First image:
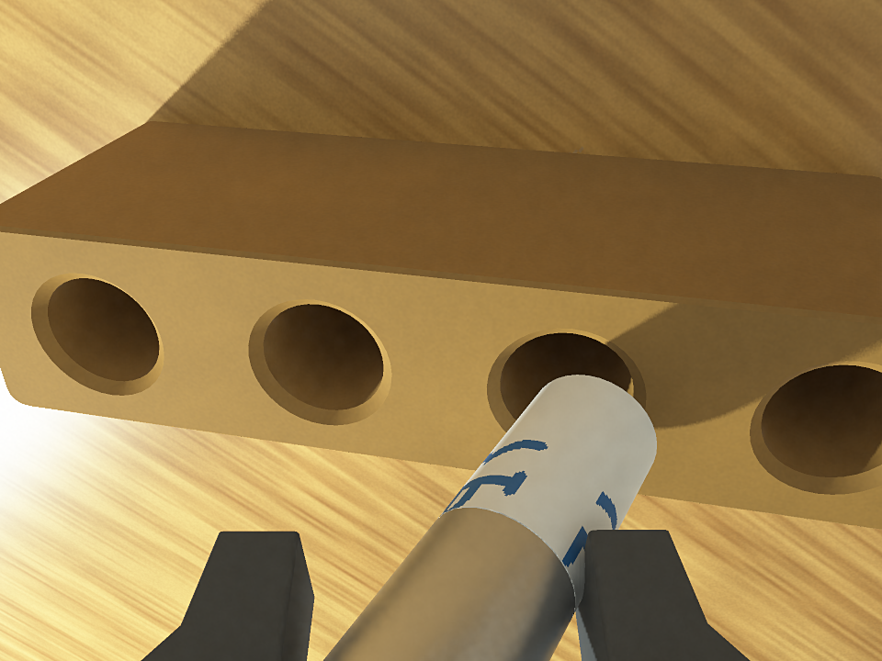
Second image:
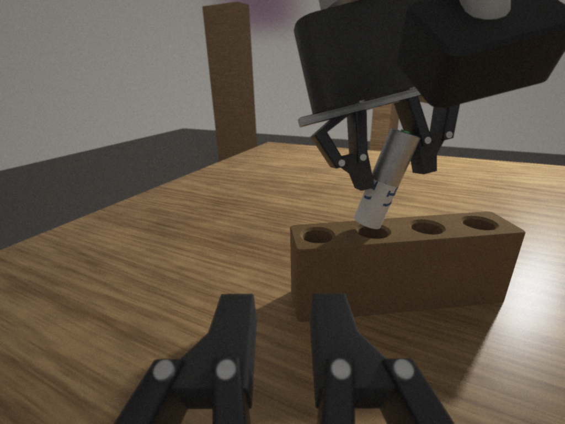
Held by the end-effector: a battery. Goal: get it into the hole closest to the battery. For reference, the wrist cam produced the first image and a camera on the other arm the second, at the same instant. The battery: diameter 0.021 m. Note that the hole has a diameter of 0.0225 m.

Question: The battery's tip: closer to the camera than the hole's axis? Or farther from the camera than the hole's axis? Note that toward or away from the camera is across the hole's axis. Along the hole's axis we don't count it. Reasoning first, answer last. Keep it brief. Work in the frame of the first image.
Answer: The first image: tip at (592, 430), hole at (564, 396)
The second image: tip at (366, 222), hole at (373, 230)
Let g be the gap along the axis, d the offset away from the first image's camera, and s the offset to the right in the first image
s ≈ 5.0 mm
In the first image it looks 4.8 mm out along the axis: 0.58 g + 0.81 d - 0.03 s = 4.8
In the second image it looks 5.4 mm out along the axis: 0.89 g + 0.41 d - 0.18 s = 5.4
Solving: g = 6.4 mm, d = 1.6 mm
Answer: farther
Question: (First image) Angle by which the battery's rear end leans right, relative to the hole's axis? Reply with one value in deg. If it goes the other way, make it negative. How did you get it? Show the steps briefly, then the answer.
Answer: Tip at (592, 430)
30 mm back along its center line: (512, 552)
If it were straight, that would be at (583, 573)
The difference has a component of 72.7 px left
At about 7.76 px/mm, that's 72.7 / 7.76 = 9.4 mm
Its rear end leans asin(9.4 / 30) = 18° that way, so its tip points right
Answer: -18
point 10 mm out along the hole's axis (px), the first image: (560, 433)
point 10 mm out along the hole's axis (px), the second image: (374, 218)
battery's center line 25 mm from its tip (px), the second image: (379, 192)
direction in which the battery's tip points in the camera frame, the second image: [-0.29, 0.89, 0.36]
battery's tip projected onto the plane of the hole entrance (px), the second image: (366, 230)
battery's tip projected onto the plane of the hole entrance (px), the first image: (594, 407)
